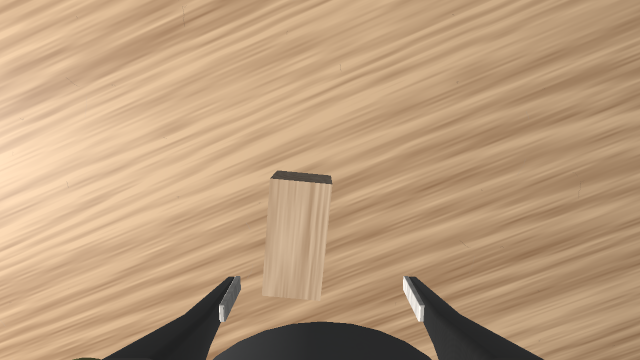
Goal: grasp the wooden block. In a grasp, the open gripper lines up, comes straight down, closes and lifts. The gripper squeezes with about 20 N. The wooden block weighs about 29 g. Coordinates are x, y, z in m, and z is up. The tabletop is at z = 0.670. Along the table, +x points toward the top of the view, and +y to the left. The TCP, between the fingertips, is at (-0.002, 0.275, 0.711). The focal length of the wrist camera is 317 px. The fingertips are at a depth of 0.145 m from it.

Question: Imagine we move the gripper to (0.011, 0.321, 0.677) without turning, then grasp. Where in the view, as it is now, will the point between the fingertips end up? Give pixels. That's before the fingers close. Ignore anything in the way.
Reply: (239, 229)

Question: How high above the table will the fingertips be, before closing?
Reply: 0.007 m

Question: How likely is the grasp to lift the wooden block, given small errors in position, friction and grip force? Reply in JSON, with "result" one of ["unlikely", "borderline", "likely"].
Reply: {"result": "unlikely"}

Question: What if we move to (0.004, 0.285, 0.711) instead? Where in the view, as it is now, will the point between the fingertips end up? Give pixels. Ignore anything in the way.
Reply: (301, 269)

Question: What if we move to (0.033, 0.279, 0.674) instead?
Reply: (315, 189)

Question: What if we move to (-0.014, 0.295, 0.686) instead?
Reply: (285, 278)

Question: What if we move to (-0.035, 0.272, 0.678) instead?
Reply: (327, 307)

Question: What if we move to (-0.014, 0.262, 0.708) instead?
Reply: (350, 302)

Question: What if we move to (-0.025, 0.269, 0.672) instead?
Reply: (333, 285)
